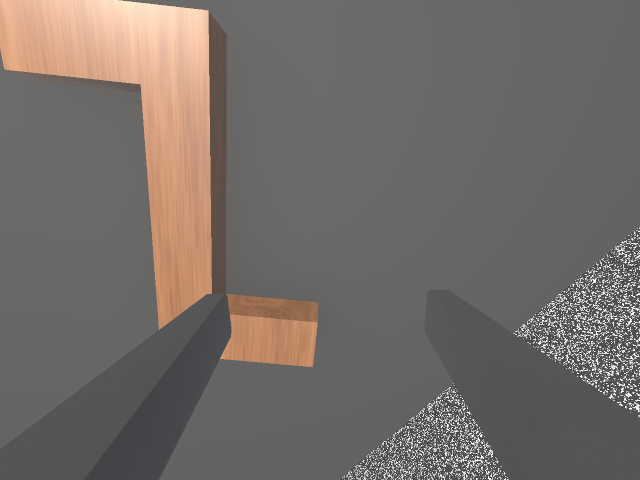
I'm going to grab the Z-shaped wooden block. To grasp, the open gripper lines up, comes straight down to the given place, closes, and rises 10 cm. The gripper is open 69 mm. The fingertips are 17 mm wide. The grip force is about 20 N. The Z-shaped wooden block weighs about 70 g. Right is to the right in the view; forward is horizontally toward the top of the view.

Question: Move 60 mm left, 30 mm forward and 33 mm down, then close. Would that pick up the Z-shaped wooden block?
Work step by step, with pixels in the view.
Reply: Open fingertips: [112, 211] and [269, 208]
Their height above the table: 13 mm
Way in: clear.
The fingers overlap it by 6 mm from their tips.
Width at the pads: 27 mm
Once gripped, the pads press on it head-on.
Weight: about 70 g
Center of mass: [190, 207], 0 mm horizontally from the middle of where it's gripped
The pads can hold that.
Answer: Yes.
